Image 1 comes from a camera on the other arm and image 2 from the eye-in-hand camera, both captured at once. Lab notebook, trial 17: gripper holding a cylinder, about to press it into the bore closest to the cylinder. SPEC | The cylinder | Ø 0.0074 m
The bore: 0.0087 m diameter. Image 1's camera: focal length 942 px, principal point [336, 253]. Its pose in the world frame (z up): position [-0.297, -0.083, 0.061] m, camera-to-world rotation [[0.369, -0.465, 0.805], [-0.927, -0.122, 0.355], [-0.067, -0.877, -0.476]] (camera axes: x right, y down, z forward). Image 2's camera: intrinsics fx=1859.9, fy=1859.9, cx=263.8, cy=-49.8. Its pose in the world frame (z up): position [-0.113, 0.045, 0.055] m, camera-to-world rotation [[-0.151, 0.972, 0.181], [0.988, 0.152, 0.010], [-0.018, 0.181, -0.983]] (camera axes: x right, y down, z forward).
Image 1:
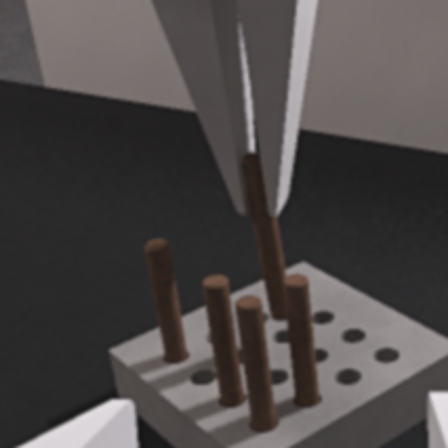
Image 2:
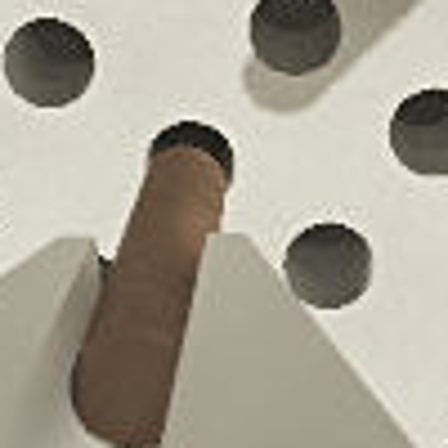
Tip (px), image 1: [281, 315]
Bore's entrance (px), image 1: [284, 336]
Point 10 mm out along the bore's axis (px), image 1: [282, 311]
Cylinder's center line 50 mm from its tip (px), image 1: [258, 186]
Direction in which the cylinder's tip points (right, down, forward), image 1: [0.10, 0.82, 0.57]
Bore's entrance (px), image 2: [190, 165]
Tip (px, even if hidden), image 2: [184, 186]
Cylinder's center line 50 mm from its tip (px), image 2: [146, 340]
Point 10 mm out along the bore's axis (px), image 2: [183, 198]
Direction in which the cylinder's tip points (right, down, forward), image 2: [0.01, -0.07, 1.00]
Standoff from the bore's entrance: 8.9 mm
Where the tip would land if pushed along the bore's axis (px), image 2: [190, 157]
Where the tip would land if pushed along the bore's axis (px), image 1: [284, 337]
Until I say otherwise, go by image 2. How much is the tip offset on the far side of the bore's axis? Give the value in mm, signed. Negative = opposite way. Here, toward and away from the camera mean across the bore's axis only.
-0.8
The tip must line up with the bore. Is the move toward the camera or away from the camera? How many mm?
Away, 0.8 mm
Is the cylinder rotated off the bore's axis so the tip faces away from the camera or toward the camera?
Away
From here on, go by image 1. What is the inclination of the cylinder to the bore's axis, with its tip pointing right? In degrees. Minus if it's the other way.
3
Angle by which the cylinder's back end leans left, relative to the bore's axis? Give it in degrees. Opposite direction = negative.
3
